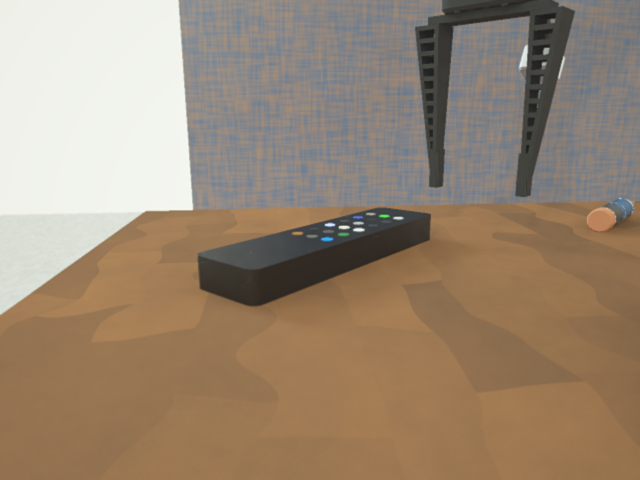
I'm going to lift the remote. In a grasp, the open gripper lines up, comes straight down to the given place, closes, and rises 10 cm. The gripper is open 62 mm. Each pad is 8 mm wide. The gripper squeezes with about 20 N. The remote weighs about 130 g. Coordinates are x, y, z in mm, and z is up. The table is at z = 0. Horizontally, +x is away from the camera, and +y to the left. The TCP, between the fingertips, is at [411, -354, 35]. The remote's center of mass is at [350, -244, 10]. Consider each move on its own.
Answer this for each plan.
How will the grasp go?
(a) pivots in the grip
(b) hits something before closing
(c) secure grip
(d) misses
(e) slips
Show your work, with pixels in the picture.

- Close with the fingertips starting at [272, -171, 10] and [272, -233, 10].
Open fingertips: [188, 285] and [313, 284]
Their height above the table: 10 mm
Way in: clear.
The fingers overlap it by 9 mm from their tips.
They meet a corner or a slope.
That's too steep for friction to hold.
Answer: e

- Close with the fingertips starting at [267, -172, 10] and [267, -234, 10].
Open fingertips: [188, 289] and [316, 288]
Their height above the table: 10 mm
Way in: clear.
The fingers overlap it by 9 mm from their tips.
They meet a corner or a slope.
That's too steep for friction to hold.
Answer: e

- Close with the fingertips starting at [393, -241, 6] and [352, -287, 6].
Open fingertips: [326, 234] and [398, 248]
Their height above the table: 6 mm
Way in: clear.
The fingers overlap it by 13 mm from their tips.
Width at the pads: 47 mm
Once gripped, the pads press on it head-on.
Weight: about 130 g
Center of mass: [332, 245], 30 mm horizontally from the middle of where it's gripped
The pads can hold that.
Answer: c
